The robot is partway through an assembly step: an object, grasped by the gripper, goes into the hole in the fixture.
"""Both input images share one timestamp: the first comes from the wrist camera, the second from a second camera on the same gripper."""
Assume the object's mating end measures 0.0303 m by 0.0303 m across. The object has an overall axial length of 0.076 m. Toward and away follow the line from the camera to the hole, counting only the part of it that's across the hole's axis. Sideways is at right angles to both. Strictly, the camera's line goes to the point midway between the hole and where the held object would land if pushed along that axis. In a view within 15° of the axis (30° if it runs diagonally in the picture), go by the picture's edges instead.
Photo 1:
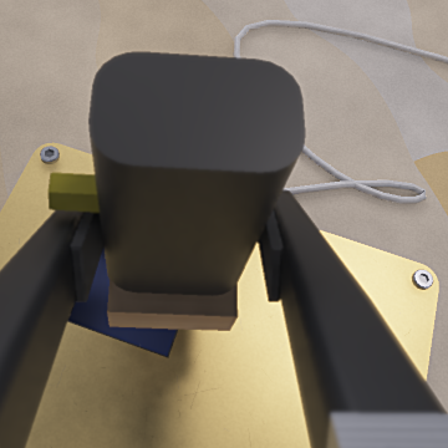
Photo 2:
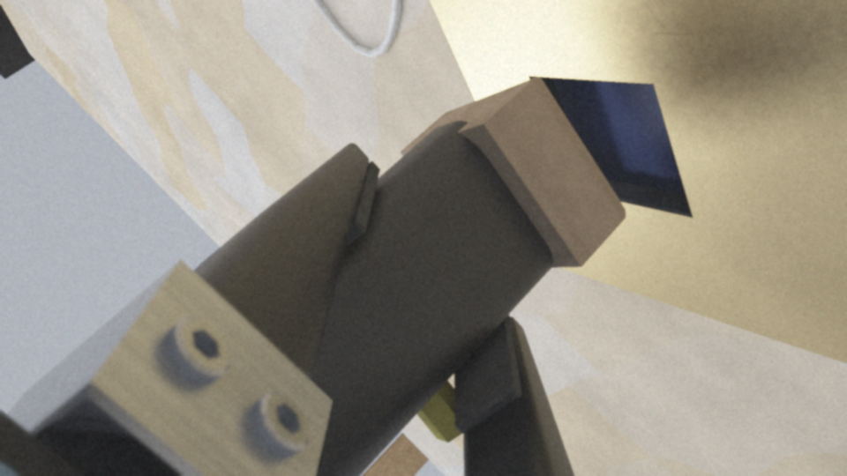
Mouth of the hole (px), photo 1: (135, 287)
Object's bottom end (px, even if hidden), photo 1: (171, 273)
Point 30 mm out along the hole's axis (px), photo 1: (134, 245)
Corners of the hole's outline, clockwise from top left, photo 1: (105, 226), (201, 259), (167, 355), (64, 318)
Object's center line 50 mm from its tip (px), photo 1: (185, 187)
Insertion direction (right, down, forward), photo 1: [-0.07, 0.47, 0.88]
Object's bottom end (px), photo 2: (534, 157)
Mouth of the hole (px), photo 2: (608, 145)
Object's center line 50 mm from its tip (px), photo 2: (351, 335)
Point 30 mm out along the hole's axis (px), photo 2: (515, 237)
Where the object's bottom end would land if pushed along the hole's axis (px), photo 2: (590, 104)
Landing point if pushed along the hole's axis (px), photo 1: (168, 295)
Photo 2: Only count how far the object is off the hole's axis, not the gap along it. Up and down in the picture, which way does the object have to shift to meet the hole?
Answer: Down
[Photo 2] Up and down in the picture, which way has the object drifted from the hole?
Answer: Up
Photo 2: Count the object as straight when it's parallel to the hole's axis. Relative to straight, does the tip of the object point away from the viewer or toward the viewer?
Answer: away
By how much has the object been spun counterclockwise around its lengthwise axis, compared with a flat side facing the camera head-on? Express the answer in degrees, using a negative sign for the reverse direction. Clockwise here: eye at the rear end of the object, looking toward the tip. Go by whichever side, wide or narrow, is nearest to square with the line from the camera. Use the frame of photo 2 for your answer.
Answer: -19
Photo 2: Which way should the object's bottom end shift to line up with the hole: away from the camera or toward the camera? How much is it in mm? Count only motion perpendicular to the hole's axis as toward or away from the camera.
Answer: Away, 5 mm
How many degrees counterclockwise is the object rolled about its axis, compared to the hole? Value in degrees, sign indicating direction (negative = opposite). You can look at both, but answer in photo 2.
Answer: 18
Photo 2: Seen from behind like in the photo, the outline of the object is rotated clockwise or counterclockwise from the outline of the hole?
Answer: counterclockwise
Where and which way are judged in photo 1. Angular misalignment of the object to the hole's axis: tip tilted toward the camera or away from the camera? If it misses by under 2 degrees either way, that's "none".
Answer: Away
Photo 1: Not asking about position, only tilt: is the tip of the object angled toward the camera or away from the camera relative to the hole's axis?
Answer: Away
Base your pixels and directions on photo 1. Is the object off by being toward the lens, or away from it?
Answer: Toward the lens, 2 mm.
